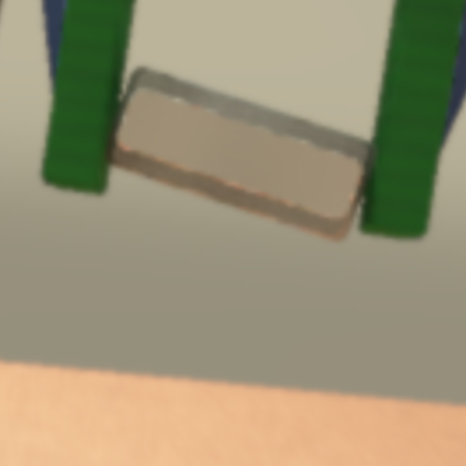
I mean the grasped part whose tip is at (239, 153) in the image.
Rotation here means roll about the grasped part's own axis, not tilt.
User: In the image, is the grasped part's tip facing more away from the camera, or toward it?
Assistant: toward
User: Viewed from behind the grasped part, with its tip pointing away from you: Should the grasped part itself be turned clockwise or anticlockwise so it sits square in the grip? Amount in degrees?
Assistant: 10 degrees clockwise
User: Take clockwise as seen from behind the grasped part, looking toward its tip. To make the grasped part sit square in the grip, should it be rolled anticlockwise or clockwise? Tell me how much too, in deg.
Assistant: 10 degrees clockwise
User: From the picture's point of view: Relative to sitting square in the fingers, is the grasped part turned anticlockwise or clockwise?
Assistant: clockwise
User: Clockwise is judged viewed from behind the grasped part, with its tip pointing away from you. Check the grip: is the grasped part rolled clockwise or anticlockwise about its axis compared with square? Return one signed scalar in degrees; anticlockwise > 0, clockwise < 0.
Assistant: +10
